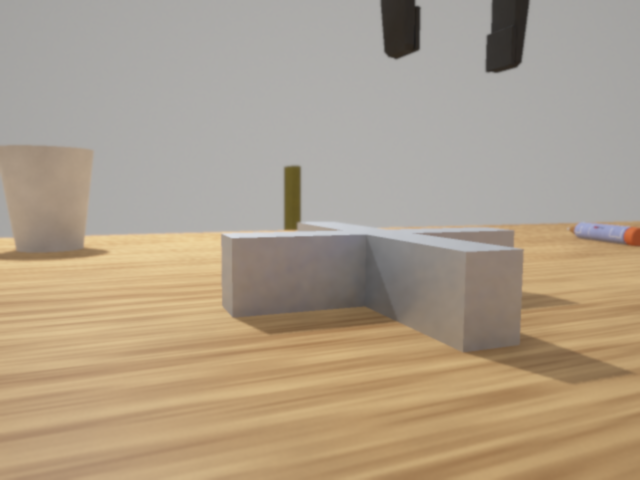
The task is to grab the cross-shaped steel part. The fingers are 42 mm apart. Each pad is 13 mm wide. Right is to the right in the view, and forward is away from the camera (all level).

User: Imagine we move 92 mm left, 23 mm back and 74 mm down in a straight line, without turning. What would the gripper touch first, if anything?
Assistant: Nothing
